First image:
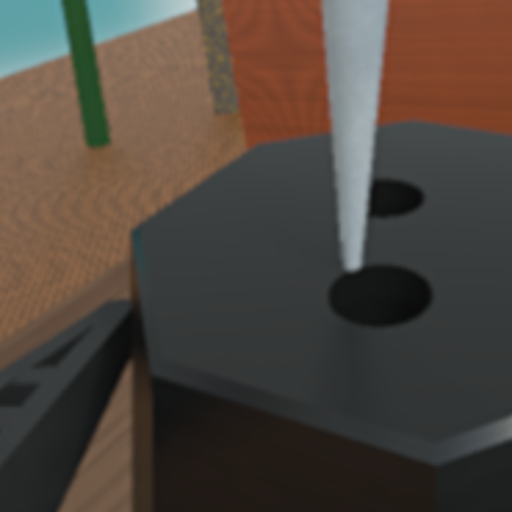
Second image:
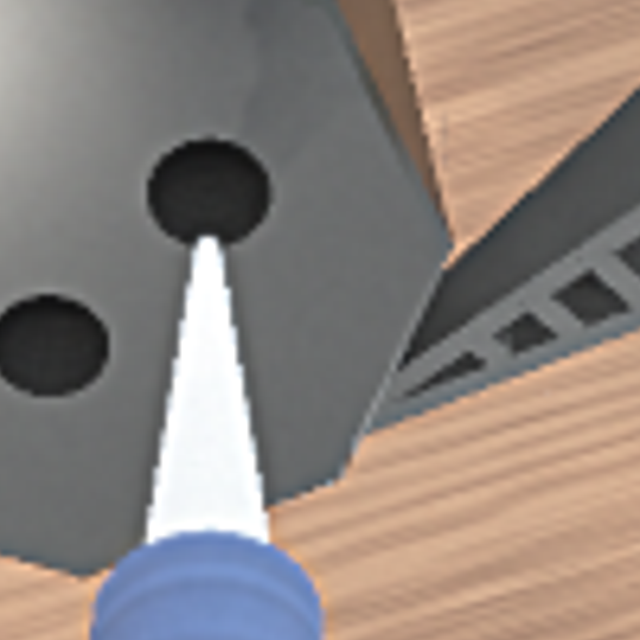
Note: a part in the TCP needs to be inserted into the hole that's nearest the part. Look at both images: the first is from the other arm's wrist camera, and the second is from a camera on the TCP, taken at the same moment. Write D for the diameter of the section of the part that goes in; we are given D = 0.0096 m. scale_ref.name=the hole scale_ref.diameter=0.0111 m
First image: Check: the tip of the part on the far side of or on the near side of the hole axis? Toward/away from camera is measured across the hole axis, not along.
Far side
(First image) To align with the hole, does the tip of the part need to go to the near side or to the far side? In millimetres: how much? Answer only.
4 mm to the near side
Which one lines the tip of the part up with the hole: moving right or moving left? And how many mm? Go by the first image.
3 mm right
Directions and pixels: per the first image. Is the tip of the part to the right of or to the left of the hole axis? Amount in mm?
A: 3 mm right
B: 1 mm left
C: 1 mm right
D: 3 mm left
D
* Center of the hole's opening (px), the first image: (380, 293)
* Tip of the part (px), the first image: (351, 264)
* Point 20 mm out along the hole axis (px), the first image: (382, 105)
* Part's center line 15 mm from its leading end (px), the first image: (353, 130)
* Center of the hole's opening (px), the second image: (209, 194)
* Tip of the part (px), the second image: (207, 248)
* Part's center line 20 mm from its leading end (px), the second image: (207, 388)
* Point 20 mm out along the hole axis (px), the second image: (209, 327)
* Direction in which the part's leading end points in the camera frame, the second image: [-0.03, -0.35, 0.94]
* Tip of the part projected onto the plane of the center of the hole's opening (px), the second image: (207, 242)
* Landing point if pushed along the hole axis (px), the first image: (351, 273)
